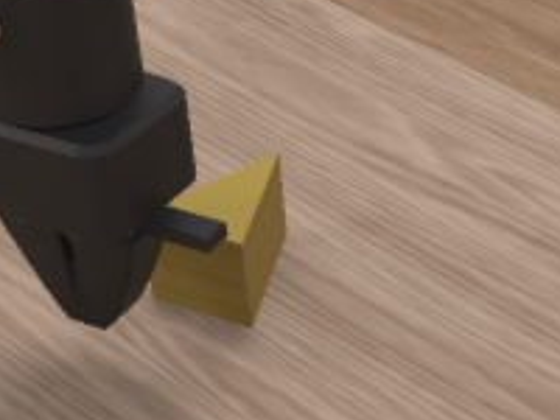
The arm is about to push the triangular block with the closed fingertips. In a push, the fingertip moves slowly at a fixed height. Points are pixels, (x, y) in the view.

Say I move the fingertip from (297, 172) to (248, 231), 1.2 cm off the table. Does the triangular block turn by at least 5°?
Yes.
